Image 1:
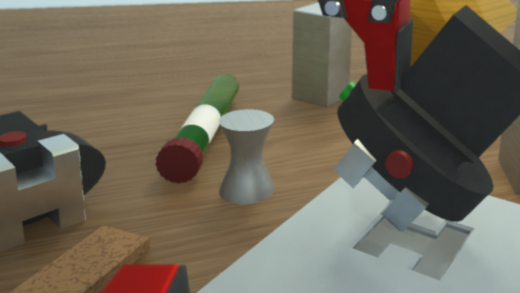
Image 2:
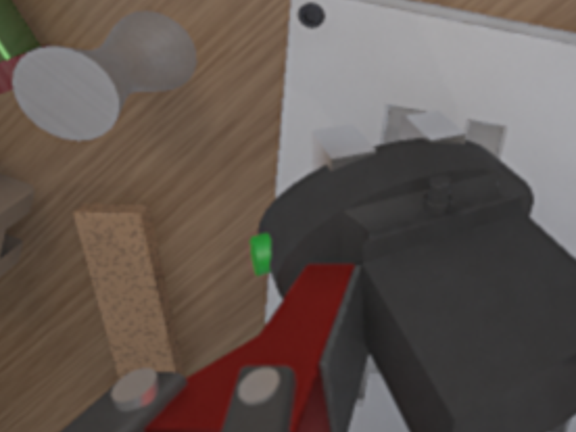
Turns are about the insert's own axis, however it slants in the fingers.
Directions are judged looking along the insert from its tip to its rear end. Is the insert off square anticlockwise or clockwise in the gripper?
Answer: Anticlockwise
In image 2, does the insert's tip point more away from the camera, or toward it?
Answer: Away
